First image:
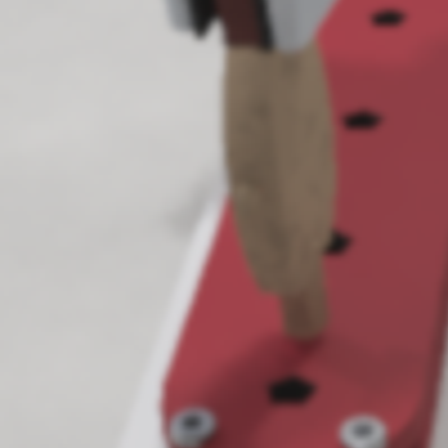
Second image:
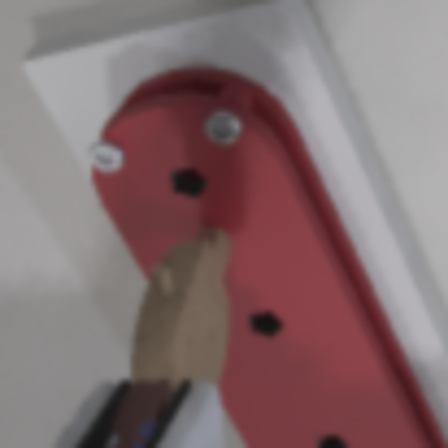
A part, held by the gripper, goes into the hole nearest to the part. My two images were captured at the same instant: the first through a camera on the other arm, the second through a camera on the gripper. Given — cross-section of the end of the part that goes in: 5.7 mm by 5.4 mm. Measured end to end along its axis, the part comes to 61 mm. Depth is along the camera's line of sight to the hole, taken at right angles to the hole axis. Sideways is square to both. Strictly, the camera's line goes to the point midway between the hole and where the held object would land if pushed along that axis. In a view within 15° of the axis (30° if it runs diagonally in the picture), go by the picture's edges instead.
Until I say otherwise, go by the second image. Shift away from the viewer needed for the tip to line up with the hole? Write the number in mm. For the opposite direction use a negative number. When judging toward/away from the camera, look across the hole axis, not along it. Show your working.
The second image: tip at (213, 239), hole at (188, 182)
The first image: tip at (305, 325), hole at (291, 391)
Let g be the gap along the axis, d the offset away from the second image's camera, and s the offset to the right in the second image
s ≈ 7.0 mm
In the second image it looks 6.9 mm out along the axis: 0.61 g + 0.8 d - 0.02 s = 6.9
In the first image it looks 2.2 mm across the axis (right is positive): 0.81 d - 0.58 s = 2.2
Solving: g = 1.4 mm, d = 7.7 mm
So: -7.7
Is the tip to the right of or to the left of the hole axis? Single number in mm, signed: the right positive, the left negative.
7.0
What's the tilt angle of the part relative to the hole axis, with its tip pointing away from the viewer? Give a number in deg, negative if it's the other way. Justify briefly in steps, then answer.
Tip at (213, 239)
30 mm back along its center line: (175, 361)
If it were straight, that would be at (164, 363)
The difference has a component of 5.0 px toward the viewer
At about 5.16 px/mm, that's 5.0 / 5.16 = 1.0 mm
Its tail end leans asin(1.0 / 30) = 2° that way, so its tip points away from the viewer
So: 2
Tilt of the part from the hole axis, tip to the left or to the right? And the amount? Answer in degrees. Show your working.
Tip at (213, 239)
30 mm back along its center line: (175, 361)
If it were straight, that would be at (164, 363)
The difference has a component of 9.8 px to the right
At about 7.34 px/mm, that's 9.8 / 7.34 = 1.3 mm
Its tail end leans asin(1.3 / 30) = 2° that way, so its tip points to the left
So: Left, 2 degrees
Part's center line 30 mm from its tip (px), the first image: (274, 104)
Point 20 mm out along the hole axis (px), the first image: (279, 244)
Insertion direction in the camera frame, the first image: [0.05, 0.89, 0.44]
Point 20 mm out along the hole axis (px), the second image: (153, 258)
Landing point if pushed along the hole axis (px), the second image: (216, 234)
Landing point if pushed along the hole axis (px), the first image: (306, 336)
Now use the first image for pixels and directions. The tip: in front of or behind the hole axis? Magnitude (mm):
Behind, 10.2 mm
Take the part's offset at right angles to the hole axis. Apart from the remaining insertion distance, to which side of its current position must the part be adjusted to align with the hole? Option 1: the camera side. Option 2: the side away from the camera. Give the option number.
1
